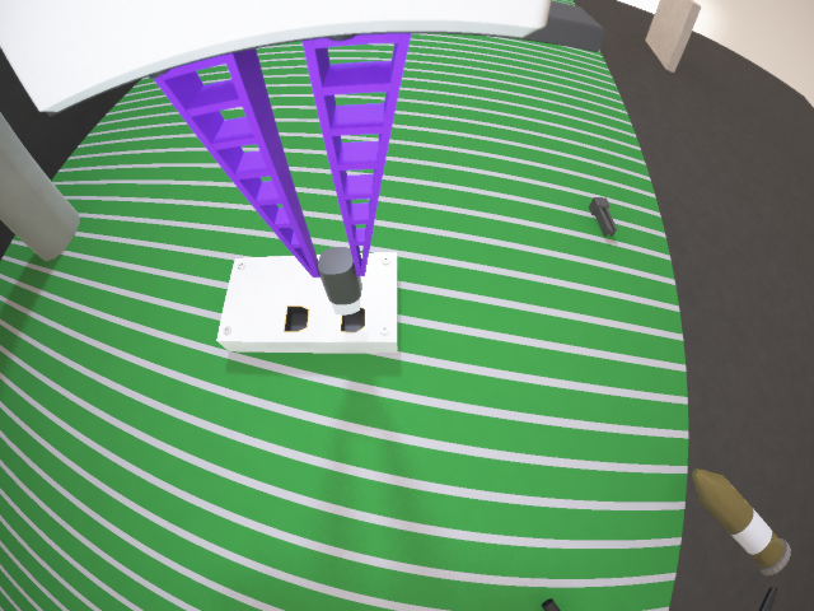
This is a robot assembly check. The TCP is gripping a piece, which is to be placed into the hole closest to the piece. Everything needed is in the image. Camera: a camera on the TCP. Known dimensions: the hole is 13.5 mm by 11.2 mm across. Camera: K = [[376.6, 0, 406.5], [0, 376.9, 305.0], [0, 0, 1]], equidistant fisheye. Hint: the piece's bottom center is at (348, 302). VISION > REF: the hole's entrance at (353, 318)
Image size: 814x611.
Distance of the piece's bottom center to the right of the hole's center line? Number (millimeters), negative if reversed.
0.2

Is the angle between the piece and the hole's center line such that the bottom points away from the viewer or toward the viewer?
toward

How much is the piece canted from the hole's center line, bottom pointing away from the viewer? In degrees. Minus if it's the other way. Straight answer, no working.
-9

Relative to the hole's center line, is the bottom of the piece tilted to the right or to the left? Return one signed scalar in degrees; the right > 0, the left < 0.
0

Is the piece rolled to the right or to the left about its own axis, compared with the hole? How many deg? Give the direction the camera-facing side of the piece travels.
0°

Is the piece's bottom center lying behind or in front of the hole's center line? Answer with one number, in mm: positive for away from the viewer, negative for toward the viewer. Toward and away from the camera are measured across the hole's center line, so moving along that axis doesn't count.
0.1
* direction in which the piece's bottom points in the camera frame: [0.06, 0.58, 0.82]
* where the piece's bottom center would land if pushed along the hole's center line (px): (353, 317)
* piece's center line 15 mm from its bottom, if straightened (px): (343, 285)
